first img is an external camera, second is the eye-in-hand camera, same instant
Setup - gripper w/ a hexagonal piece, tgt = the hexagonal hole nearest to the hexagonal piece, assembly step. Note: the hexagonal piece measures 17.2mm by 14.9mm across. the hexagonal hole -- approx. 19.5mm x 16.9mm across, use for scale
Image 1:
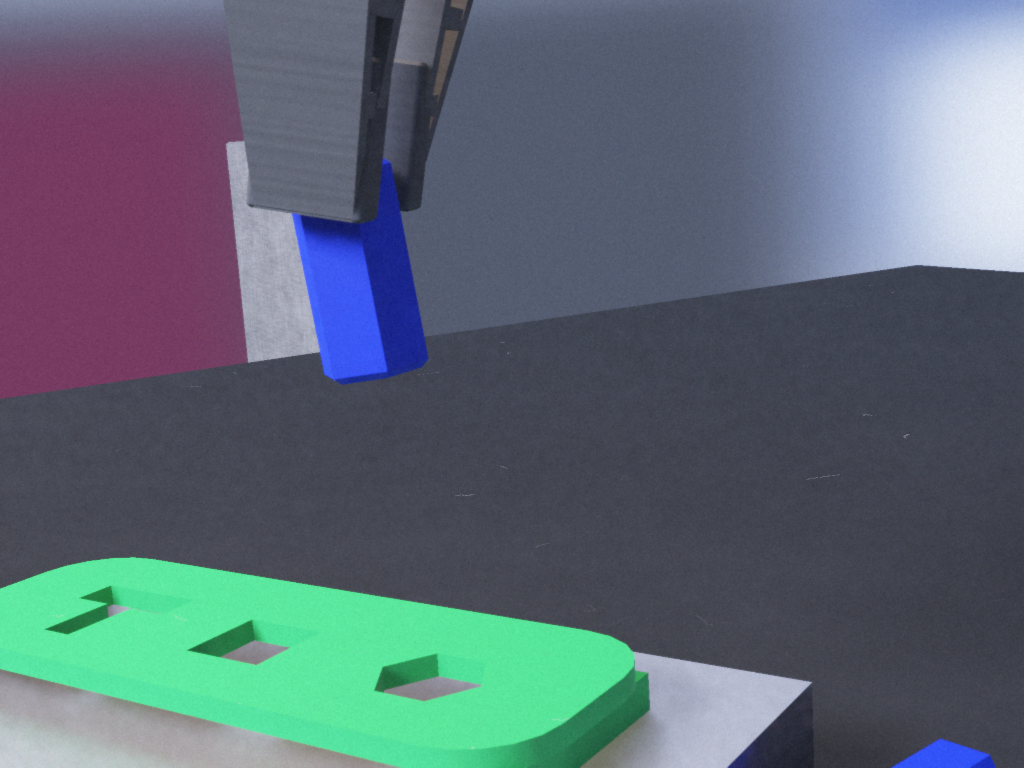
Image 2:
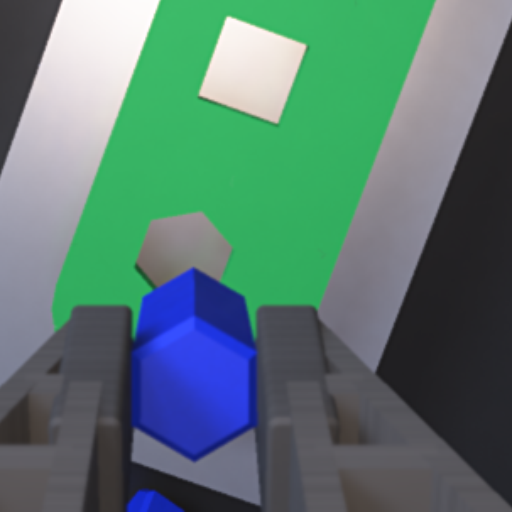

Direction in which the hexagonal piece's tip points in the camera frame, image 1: [0.18, 0.97, 0.16]
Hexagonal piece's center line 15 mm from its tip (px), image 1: (358, 278)
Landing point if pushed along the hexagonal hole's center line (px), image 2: (193, 231)
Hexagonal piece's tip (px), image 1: (377, 373)
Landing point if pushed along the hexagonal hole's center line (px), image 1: (402, 671)
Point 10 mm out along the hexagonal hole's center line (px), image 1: (426, 616)
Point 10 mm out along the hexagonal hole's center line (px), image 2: (183, 275)
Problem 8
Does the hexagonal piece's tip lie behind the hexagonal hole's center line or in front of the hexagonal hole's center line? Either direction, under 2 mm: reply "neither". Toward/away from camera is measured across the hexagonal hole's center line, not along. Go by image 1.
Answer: Behind
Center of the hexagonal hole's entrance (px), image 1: (430, 676)
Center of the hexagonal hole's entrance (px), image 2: (184, 258)
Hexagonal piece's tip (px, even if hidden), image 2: (193, 324)
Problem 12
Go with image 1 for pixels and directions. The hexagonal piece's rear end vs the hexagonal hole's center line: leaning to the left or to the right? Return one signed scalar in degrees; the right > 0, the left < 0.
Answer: -6
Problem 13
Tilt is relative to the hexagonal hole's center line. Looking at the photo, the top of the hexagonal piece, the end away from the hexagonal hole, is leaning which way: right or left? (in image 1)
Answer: left
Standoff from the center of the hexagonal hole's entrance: 48.8 mm
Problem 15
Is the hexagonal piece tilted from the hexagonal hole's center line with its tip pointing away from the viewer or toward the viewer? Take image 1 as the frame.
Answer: Toward
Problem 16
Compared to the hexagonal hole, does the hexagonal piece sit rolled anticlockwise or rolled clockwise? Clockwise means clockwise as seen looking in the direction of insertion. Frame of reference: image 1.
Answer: Anticlockwise
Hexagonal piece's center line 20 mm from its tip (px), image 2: (194, 362)
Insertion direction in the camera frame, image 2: [0.00, -0.08, 1.00]
